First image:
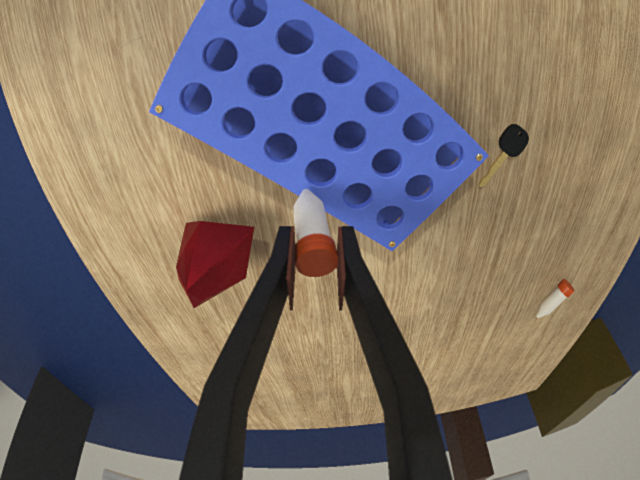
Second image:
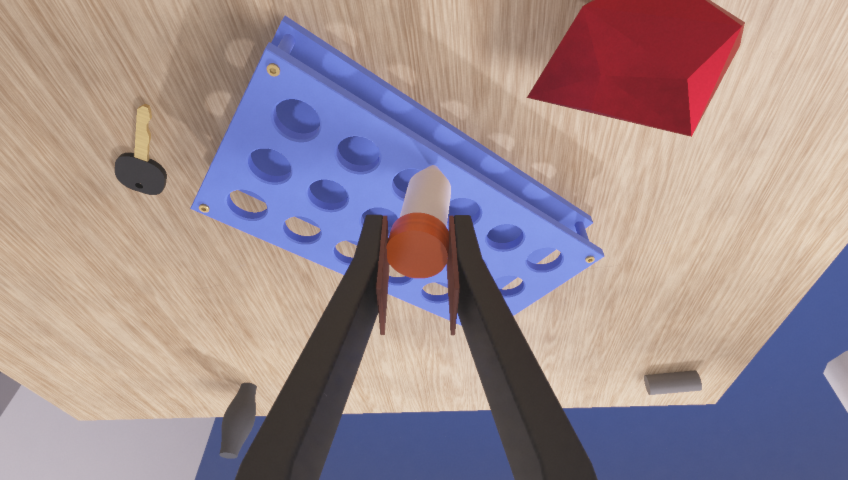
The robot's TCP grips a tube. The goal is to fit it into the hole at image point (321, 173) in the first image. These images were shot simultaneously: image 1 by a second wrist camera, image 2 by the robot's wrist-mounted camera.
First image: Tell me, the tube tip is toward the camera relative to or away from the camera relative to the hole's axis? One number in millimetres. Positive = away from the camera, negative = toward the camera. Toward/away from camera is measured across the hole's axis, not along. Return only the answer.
11.2
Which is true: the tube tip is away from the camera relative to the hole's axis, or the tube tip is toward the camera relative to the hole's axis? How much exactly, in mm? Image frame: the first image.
away, 11.2 mm
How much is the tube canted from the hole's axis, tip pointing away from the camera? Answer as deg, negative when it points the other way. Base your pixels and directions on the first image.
-8
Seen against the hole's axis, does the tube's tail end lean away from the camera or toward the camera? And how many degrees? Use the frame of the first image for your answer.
away, 8°
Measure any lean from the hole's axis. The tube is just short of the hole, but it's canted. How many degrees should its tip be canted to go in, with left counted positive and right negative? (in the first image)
-6°
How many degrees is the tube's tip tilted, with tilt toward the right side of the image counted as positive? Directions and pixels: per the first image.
-6°
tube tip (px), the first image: (306, 191)
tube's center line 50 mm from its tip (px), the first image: (315, 252)
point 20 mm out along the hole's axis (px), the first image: (322, 189)
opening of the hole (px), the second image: (412, 186)
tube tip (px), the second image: (433, 169)
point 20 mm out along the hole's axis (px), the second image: (410, 216)
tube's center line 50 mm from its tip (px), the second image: (419, 241)
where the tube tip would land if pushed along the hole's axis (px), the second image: (433, 166)
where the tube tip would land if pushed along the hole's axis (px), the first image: (306, 189)
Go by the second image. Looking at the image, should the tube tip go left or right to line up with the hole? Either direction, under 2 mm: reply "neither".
left
